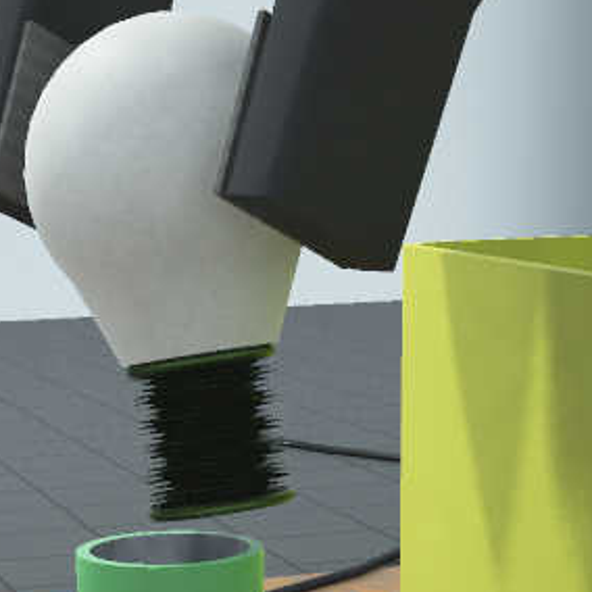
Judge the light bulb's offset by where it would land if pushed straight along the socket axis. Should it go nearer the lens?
Yes
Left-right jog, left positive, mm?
6 mm
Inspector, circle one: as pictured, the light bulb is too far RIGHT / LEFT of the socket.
Right
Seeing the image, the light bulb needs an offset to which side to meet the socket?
The left
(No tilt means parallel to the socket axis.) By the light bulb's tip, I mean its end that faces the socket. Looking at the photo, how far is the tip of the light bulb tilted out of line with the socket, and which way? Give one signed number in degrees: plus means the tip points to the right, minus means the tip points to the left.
7°
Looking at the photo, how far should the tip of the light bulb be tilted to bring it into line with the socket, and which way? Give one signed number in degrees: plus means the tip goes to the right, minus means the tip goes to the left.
-7°
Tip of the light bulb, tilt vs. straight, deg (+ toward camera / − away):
6°
